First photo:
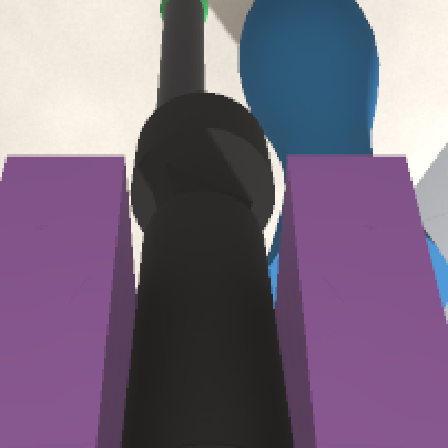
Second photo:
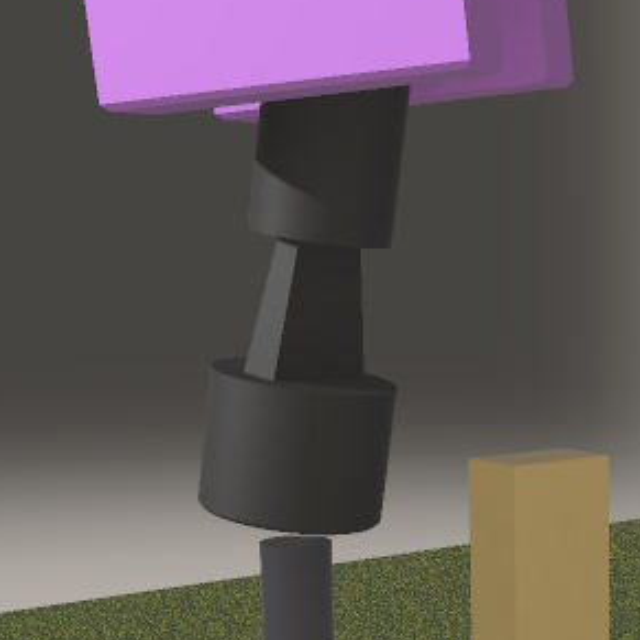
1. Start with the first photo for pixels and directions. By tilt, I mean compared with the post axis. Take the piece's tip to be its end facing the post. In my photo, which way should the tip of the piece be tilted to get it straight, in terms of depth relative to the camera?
Toward the camera
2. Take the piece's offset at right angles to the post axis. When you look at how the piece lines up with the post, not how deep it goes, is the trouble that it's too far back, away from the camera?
No
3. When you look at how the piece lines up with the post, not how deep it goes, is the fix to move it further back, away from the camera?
Yes
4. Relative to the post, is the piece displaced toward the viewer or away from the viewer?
Toward the viewer
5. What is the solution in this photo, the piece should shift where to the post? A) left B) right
A
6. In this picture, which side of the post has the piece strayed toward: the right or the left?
It has strayed toward the right.
